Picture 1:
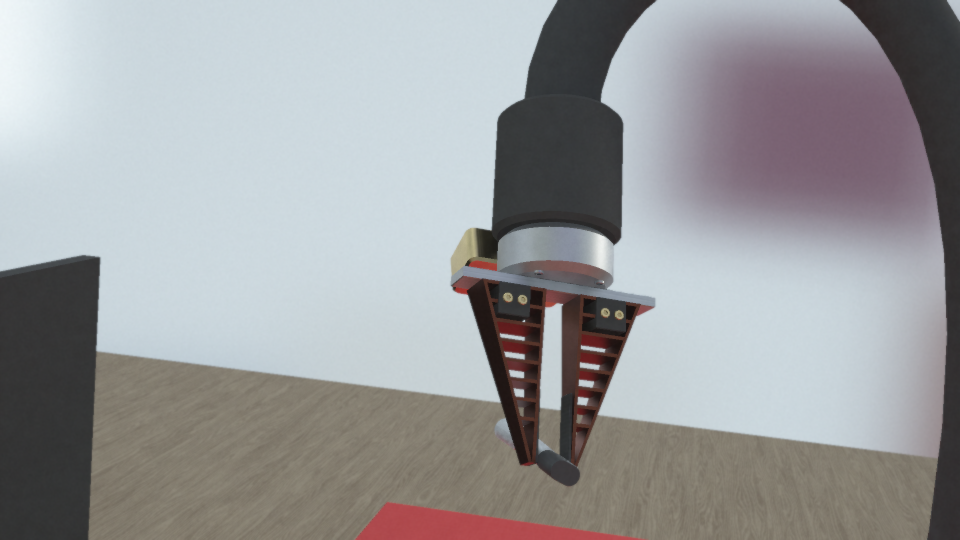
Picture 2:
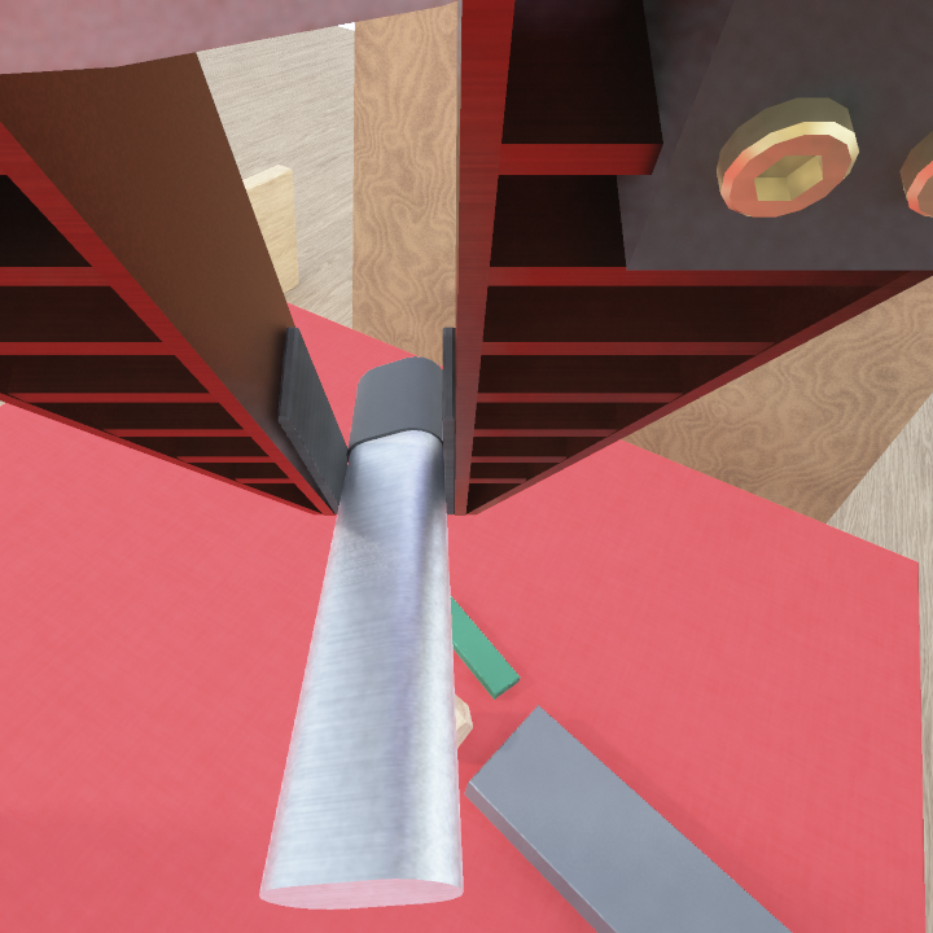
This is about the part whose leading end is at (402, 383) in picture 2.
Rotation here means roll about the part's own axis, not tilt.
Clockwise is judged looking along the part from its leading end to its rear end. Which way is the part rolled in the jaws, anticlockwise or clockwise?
Clockwise
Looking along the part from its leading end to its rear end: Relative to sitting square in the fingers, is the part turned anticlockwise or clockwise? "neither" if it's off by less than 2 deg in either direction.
Clockwise
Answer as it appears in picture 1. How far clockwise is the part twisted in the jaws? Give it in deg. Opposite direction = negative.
20.3
